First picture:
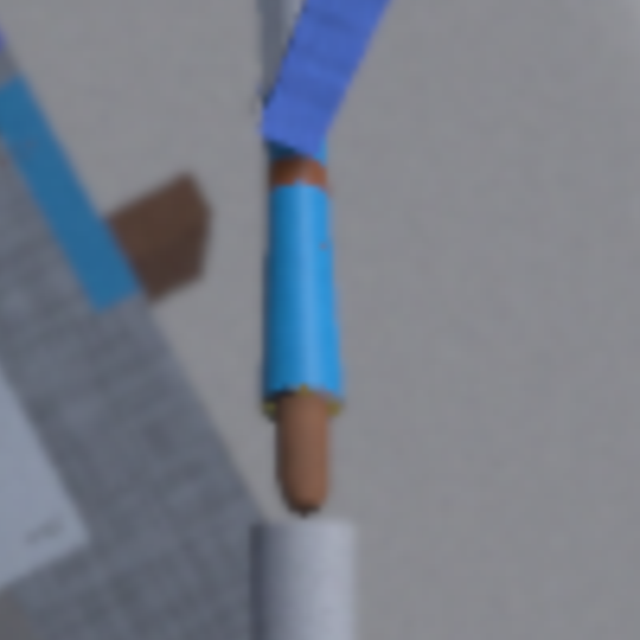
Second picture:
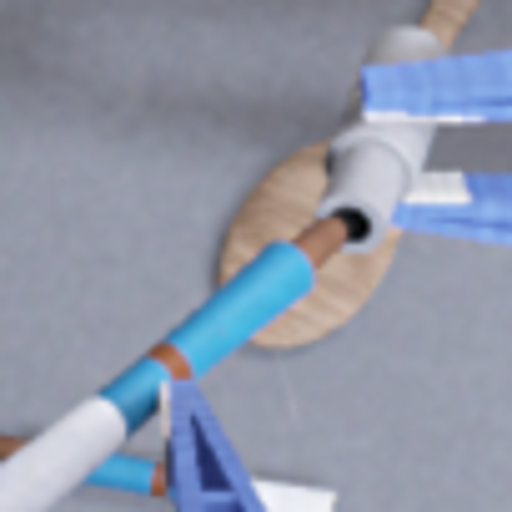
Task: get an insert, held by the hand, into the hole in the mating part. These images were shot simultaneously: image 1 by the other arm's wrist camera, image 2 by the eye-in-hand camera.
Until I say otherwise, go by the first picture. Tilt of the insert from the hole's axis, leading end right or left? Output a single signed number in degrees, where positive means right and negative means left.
1

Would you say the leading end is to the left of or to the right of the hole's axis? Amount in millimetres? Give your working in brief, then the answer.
Leading end at [304, 509], hole at [302, 525]
Gap along the axis ≈ 1.3 mm
Pushed straight in, it lands at [304, 526]
Its miss has a component of 2.3 px right
Scale that way ≈ 12.73 px/mm
Offset = 2.3 / 12.73 = 0.2 mm
Answer: Right, 0.2 mm

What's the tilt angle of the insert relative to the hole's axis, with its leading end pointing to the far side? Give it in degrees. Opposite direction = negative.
-22
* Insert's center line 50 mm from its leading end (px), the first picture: [291, 10]
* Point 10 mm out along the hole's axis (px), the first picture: [301, 398]
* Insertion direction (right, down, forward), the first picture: [0.02, 0.99, -0.16]
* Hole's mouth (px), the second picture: [349, 224]
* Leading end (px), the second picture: [336, 227]
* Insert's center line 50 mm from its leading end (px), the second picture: [35, 479]
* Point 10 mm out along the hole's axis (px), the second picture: [329, 279]
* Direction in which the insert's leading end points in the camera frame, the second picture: [0.65, -0.43, 0.63]
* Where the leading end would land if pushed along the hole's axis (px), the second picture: [339, 221]
